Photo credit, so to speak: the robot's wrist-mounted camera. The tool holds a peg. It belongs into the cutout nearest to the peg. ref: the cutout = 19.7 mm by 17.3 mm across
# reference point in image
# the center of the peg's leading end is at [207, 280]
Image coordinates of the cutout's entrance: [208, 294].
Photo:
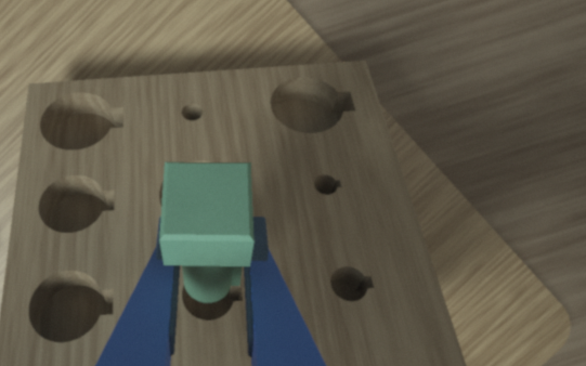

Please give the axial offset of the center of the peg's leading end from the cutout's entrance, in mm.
9.2
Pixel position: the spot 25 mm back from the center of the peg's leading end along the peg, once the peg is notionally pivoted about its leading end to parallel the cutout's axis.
[207, 246]
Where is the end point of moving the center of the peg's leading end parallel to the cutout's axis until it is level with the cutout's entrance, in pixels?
[207, 290]
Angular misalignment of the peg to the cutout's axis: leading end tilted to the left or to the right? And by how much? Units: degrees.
0 degrees
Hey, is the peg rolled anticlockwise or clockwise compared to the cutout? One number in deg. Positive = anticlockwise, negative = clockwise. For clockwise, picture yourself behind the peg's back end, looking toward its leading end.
-5
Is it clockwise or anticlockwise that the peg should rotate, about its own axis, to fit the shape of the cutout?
anticlockwise
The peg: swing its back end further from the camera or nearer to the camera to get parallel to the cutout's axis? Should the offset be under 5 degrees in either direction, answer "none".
none
